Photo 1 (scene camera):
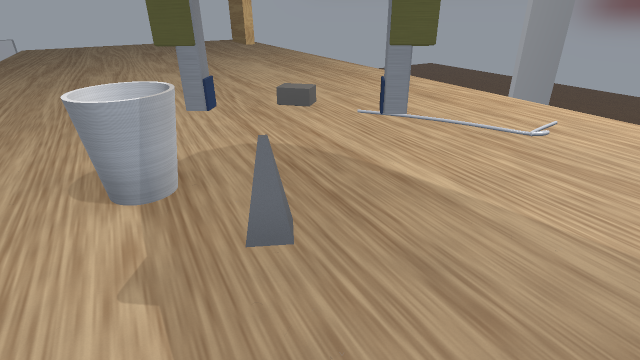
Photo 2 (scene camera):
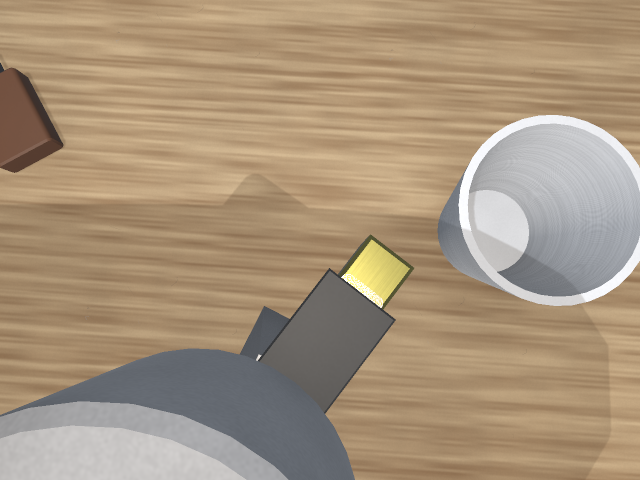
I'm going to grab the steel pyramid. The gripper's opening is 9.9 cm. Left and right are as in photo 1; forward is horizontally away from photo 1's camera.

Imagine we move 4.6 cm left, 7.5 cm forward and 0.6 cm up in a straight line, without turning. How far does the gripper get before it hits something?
All the way
